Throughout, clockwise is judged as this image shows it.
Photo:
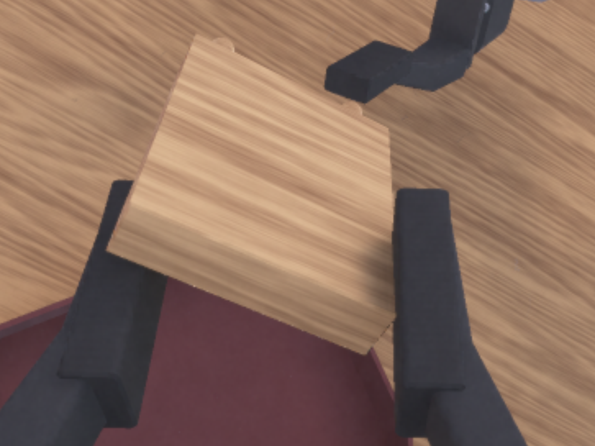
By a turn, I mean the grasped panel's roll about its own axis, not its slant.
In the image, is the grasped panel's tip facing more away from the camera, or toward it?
away
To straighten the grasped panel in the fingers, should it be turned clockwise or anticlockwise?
anticlockwise
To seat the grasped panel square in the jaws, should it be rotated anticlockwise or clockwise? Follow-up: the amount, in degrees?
anticlockwise, 28°
